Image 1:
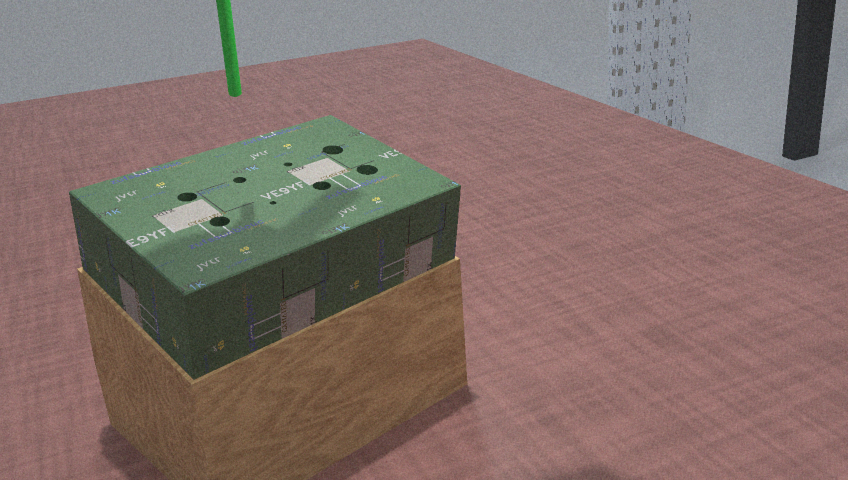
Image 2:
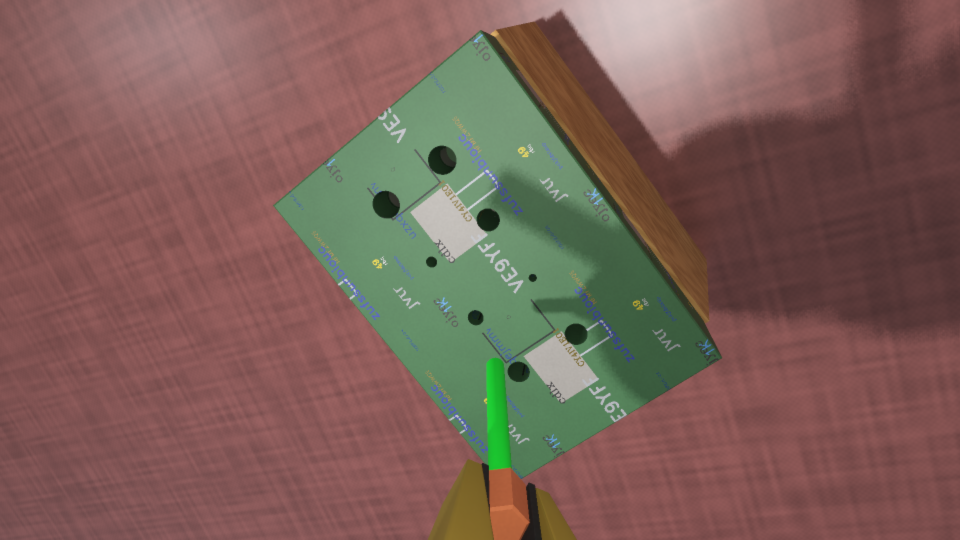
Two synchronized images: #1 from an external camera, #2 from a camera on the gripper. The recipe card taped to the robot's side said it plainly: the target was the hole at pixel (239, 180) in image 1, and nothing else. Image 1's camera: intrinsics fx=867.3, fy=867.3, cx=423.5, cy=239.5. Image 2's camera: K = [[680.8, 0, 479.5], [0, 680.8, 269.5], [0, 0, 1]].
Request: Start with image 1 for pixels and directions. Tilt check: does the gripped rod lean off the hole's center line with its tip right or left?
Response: right
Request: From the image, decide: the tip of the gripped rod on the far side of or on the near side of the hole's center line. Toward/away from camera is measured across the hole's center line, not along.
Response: near side
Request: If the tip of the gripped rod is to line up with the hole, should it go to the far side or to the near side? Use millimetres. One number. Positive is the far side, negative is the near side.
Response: +11.3
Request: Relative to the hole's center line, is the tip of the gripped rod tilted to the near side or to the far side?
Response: far side
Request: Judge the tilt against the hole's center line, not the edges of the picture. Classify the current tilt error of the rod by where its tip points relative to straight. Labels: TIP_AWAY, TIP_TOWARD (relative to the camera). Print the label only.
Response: TIP_AWAY
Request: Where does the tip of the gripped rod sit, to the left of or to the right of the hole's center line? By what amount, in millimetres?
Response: right, 0.4 mm
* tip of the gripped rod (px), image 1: (235, 94)
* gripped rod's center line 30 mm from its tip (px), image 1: (225, 16)
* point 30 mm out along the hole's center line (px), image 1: (235, 109)
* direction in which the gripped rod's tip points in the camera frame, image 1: [-0.03, 0.77, 0.64]
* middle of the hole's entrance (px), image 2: (475, 317)
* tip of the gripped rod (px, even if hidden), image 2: (495, 365)
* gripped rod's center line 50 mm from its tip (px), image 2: (500, 478)
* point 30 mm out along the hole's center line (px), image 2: (460, 353)
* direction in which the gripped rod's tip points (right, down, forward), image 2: [0.00, -0.31, 0.95]
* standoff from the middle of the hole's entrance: 40.9 mm
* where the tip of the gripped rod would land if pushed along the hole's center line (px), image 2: (509, 314)
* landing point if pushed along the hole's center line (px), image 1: (241, 193)
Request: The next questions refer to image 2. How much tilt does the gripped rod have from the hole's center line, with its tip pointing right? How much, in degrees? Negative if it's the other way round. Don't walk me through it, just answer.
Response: -8
